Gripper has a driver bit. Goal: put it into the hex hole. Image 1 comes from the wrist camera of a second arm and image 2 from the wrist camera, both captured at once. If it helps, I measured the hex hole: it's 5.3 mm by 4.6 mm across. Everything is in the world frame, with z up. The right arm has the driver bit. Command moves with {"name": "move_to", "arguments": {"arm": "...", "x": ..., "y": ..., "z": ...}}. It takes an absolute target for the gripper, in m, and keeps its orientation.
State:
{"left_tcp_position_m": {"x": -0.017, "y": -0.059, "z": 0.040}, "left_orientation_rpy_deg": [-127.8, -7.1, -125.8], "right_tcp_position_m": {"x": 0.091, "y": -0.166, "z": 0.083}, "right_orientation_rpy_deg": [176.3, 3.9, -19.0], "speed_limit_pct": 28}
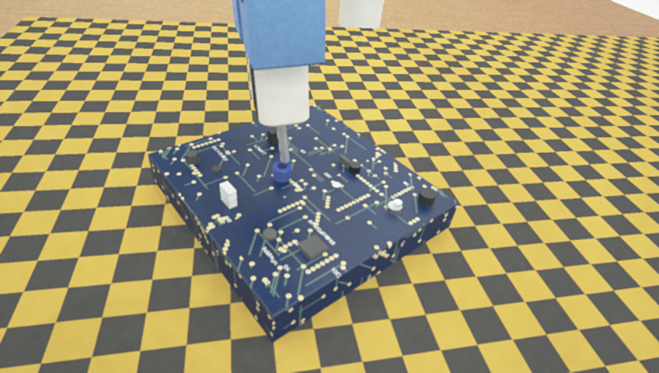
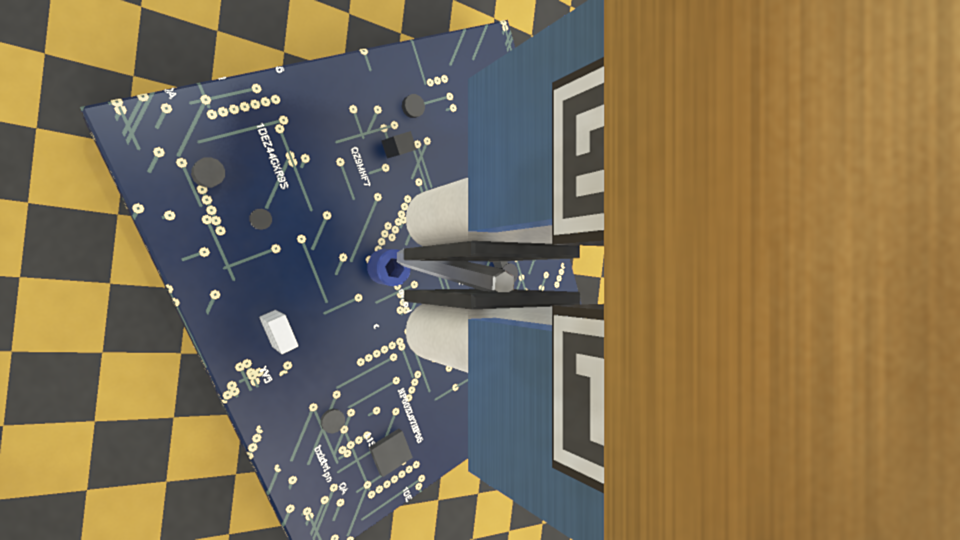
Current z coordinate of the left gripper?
0.040
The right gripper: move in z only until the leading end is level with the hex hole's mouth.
{"name": "move_to", "arguments": {"arm": "right", "x": 0.091, "y": -0.166, "z": 0.082}}
